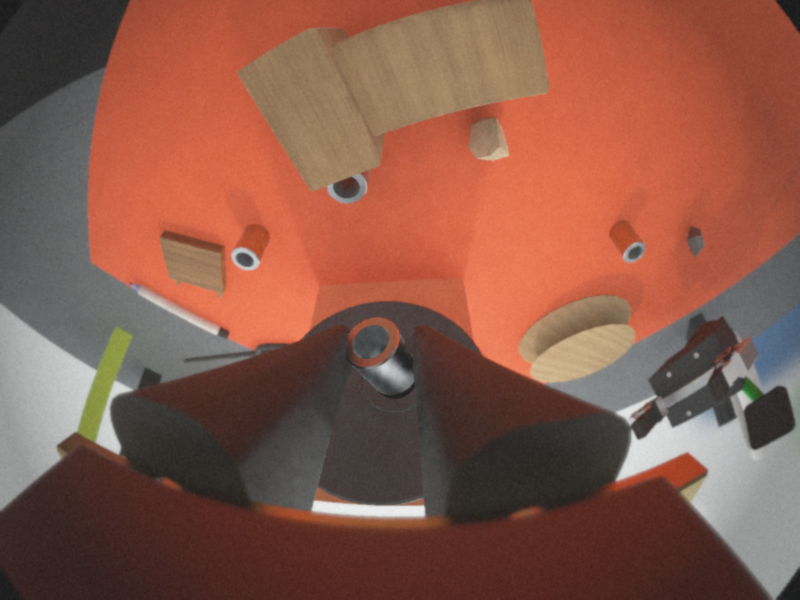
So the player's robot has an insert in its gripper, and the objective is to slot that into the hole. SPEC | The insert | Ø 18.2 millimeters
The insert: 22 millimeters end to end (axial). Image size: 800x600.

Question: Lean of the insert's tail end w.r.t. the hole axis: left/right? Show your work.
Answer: Leading end at [393, 371]
20 mm back along its center line: [373, 345]
If it were straight, that would be at [387, 344]
The difference has a component of 14.0 px left
At about 3.24 px/mm, that's 14.0 / 3.24 = 4.3 mm
Its tail end leans asin(4.3 / 20) = 12° that way, so its leading end points right
Answer: Left
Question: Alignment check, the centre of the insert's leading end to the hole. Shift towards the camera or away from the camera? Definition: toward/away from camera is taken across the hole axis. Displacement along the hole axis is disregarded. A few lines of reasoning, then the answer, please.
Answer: Leading end at [393, 371], hole at [395, 379]
Gap along the axis ≈ 21.1 mm
Pushed straight in, it lands at [398, 392]
Its miss has a component of 13.3 px towards the camera
Scale that way ≈ 2.12 px/mm
Offset = 13.3 / 2.12 = 6.3 mm
Answer: Away
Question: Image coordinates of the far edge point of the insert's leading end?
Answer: [388, 350]
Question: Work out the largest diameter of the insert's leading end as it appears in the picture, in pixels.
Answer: 50 px
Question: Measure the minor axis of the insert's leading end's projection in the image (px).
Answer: 42 px
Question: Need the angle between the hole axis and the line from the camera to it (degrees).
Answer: 24 degrees
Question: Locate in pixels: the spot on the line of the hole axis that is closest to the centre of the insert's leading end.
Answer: [390, 356]
